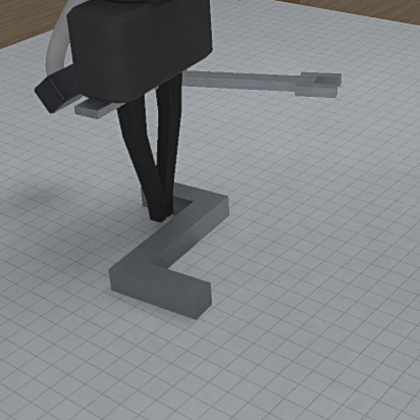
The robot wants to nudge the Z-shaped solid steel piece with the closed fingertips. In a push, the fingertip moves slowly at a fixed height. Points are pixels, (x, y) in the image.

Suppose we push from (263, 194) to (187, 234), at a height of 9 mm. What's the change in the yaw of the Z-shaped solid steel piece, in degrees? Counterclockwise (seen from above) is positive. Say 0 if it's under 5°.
9
